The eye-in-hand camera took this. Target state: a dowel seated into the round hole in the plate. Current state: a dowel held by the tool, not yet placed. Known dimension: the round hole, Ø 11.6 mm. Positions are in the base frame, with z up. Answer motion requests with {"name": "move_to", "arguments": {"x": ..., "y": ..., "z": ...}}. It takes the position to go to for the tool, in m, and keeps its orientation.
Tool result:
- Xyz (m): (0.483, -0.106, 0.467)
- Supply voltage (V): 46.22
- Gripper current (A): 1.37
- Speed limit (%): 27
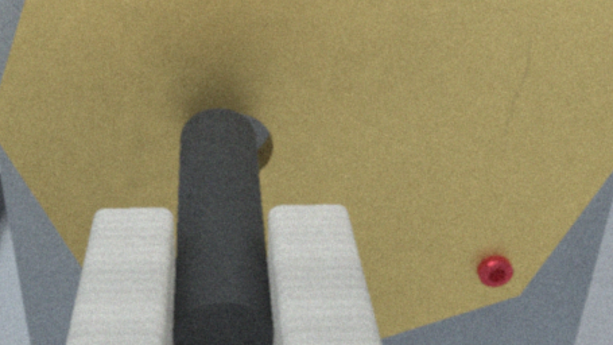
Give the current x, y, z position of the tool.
(0.483, -0.106, 0.467)
